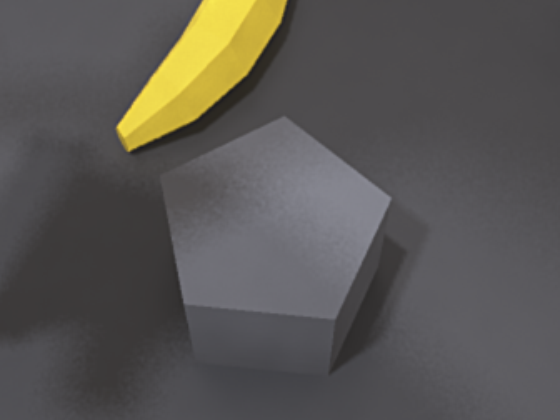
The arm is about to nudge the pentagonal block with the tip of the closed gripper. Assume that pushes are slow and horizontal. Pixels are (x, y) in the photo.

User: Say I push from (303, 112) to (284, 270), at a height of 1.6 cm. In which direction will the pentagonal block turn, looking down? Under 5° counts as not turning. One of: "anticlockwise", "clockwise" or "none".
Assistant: none
